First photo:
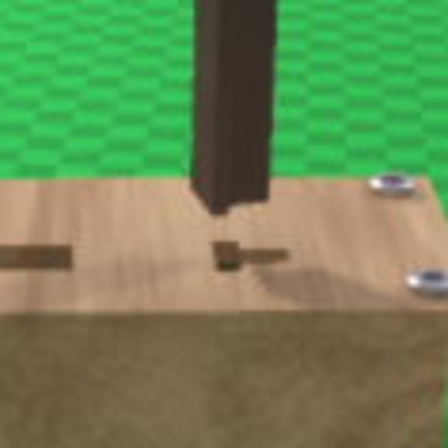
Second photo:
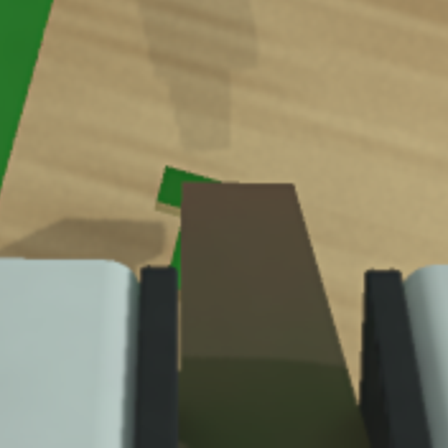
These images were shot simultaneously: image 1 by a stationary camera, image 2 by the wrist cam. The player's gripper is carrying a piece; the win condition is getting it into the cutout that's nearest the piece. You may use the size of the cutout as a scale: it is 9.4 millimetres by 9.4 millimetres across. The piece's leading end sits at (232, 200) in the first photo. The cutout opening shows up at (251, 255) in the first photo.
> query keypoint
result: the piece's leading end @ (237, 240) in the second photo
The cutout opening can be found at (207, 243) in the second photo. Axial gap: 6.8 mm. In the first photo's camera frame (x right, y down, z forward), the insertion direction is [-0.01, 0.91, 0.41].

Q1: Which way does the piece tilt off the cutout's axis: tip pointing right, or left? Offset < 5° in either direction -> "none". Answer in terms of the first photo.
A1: none

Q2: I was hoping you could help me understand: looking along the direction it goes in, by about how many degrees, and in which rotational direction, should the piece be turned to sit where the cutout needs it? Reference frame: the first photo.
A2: 15° clockwise

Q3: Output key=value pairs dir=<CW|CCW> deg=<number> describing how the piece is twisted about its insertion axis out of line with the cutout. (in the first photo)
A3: dir=CCW deg=15

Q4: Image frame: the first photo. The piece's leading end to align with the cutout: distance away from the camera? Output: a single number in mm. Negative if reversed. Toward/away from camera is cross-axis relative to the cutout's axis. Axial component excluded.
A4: -0.9

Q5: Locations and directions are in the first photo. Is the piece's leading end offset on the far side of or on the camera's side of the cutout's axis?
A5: far side

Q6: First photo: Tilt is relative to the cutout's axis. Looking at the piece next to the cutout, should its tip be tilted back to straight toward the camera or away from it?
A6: Its tip should be tilted back toward the camera.

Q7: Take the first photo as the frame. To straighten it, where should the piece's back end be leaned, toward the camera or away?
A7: It should be leaned away from the camera.
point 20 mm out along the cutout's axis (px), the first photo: (256, 98)
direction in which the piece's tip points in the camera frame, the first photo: [-0.01, 0.88, 0.47]
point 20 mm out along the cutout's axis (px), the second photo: (232, 334)
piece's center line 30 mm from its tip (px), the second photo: (256, 392)
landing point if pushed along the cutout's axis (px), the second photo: (229, 215)
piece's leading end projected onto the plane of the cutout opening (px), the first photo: (231, 252)
